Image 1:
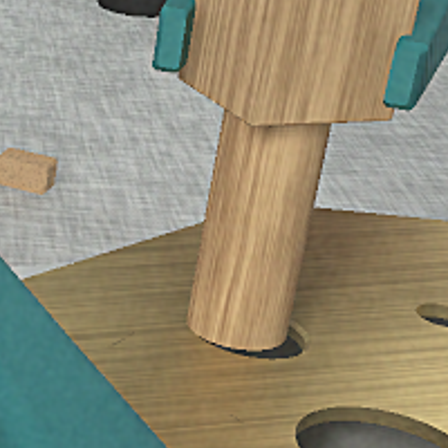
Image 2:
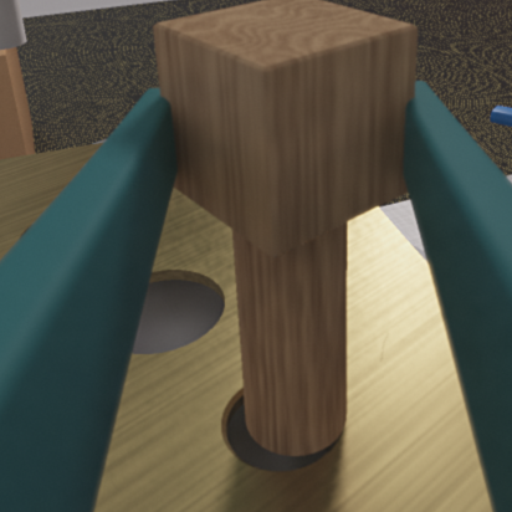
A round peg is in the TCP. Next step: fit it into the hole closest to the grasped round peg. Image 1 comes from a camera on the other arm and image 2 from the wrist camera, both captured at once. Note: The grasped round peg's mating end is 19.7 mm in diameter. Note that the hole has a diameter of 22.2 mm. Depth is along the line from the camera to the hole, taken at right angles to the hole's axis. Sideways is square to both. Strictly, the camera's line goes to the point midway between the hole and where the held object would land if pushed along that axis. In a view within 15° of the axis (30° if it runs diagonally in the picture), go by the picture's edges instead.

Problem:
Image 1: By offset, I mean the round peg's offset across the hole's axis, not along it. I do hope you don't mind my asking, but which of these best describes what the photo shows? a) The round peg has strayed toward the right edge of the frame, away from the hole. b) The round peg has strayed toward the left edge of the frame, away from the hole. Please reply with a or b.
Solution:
b
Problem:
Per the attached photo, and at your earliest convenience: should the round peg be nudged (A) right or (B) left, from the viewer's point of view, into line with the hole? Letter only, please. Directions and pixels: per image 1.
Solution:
A
